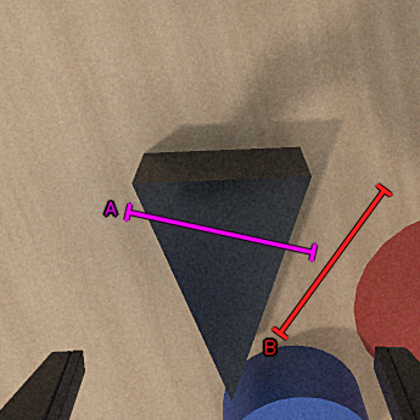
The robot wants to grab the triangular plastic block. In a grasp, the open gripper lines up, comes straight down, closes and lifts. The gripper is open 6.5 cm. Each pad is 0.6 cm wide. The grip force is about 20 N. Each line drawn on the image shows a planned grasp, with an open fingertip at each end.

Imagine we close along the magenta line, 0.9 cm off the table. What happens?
It's held firmly, and lifts cleanly.
